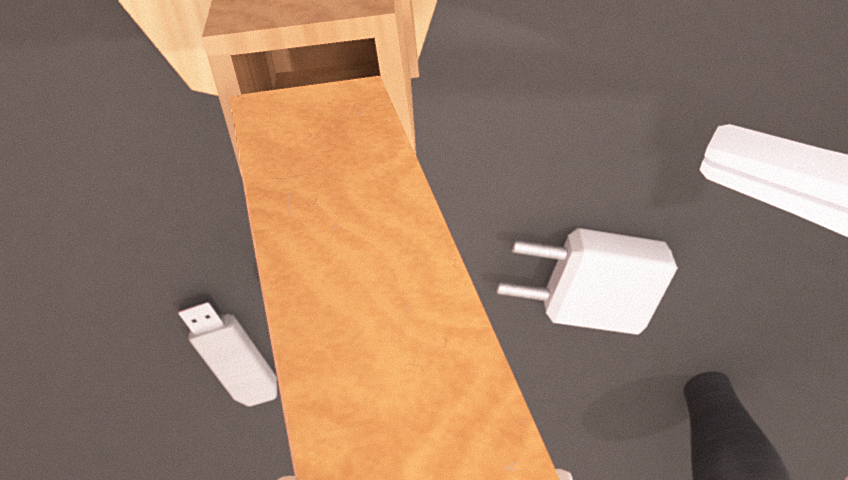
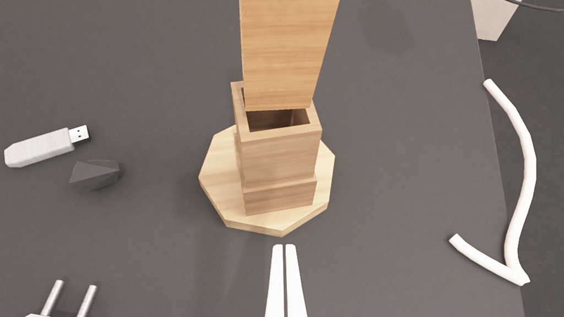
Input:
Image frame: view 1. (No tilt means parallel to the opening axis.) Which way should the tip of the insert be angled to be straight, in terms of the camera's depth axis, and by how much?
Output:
Toward the camera, 3°
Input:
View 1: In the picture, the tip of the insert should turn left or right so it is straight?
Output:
right
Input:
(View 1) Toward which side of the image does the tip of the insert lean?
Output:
Left
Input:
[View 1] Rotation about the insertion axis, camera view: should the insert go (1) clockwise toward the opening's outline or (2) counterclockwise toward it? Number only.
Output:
2
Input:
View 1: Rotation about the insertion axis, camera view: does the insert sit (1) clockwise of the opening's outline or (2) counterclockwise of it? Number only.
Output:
1
